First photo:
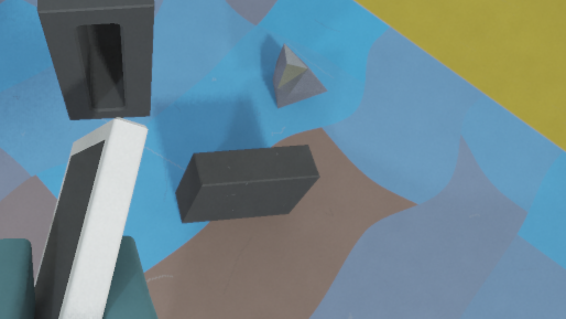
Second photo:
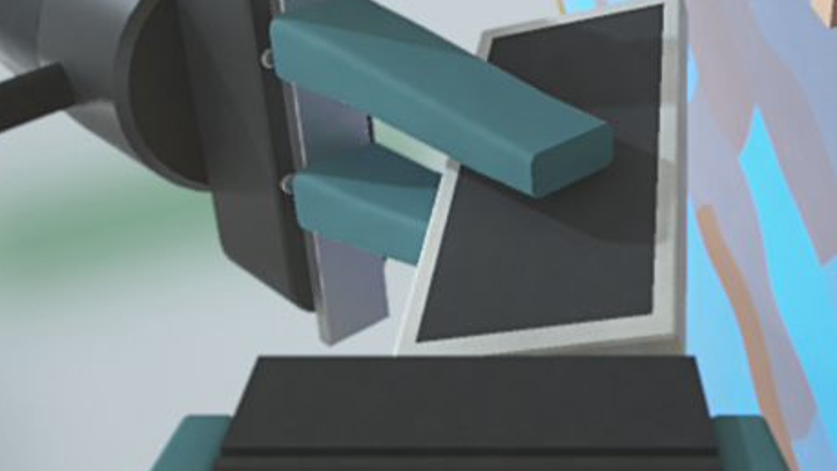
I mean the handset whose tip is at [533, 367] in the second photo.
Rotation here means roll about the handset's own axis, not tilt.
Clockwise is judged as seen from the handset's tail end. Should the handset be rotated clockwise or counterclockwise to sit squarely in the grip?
counterclockwise
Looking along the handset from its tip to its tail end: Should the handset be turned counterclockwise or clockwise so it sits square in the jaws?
clockwise
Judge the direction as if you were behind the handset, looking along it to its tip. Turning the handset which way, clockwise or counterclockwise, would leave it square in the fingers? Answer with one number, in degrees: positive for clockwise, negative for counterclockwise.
-12.9
